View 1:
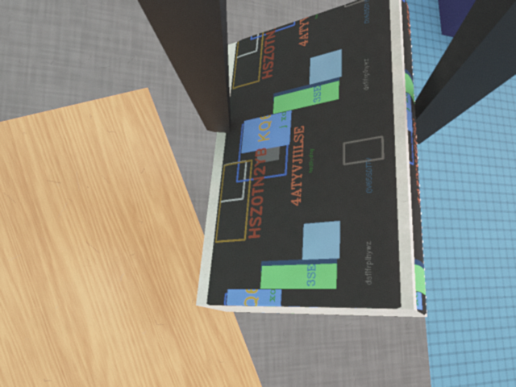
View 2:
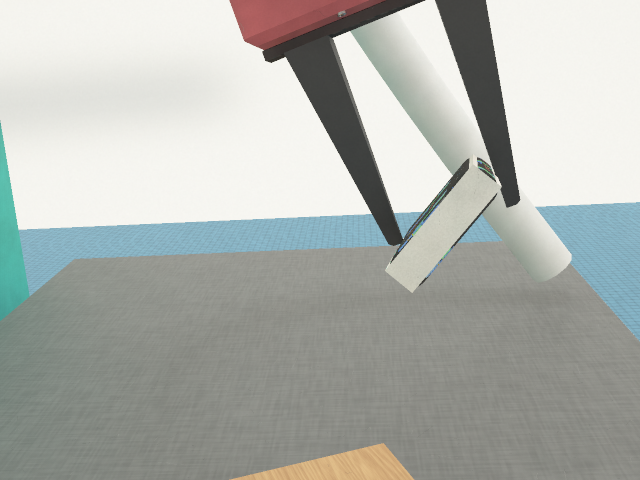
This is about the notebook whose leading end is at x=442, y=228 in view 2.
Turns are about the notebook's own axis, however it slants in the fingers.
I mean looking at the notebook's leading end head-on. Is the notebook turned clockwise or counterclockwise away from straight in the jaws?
counterclockwise
